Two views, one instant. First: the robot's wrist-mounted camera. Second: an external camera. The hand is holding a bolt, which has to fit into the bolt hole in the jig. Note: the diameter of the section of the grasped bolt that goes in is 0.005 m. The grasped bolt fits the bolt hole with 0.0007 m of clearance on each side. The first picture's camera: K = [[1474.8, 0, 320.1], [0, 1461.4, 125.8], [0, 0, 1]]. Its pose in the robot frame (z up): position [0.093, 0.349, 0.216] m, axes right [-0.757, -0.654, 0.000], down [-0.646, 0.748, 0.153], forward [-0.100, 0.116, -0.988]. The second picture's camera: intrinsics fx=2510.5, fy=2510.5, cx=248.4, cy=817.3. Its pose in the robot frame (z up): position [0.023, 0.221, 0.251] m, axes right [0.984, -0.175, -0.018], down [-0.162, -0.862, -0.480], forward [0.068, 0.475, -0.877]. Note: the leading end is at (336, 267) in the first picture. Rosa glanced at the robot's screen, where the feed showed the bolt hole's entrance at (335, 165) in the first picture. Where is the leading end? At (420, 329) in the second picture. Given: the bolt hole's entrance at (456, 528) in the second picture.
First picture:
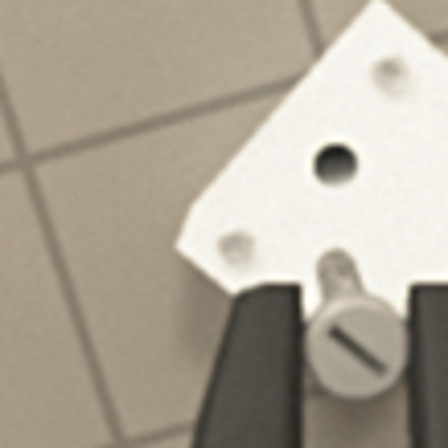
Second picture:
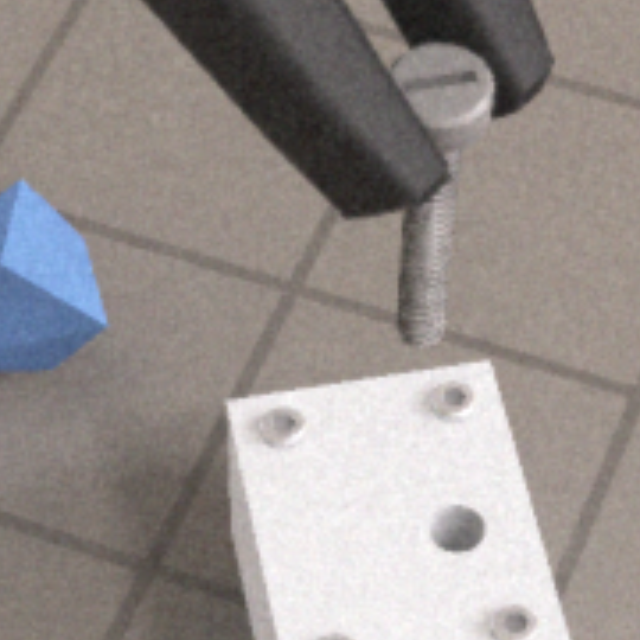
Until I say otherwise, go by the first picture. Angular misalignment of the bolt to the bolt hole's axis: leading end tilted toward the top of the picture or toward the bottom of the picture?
down
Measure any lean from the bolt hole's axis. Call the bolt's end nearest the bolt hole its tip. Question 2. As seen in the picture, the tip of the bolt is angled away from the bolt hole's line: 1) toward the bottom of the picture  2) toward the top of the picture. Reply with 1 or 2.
1
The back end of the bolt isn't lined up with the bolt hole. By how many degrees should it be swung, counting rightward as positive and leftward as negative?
-2.5°
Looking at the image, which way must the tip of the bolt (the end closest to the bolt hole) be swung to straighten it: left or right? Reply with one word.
right
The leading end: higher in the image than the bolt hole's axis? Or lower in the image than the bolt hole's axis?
lower
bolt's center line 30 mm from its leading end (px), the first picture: (353, 334)
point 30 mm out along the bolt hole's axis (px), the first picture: (338, 213)
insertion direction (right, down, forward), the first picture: [0.00, -0.15, 0.99]
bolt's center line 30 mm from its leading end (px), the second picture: (436, 127)
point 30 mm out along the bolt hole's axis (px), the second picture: (473, 352)
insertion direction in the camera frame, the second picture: [0.02, 0.48, 0.88]
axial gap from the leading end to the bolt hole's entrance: 28.2 mm
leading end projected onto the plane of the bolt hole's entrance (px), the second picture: (409, 496)
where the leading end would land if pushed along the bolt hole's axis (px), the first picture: (333, 215)
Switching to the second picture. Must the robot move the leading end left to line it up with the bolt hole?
no
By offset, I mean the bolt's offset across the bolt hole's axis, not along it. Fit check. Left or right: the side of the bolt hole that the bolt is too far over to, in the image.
Left
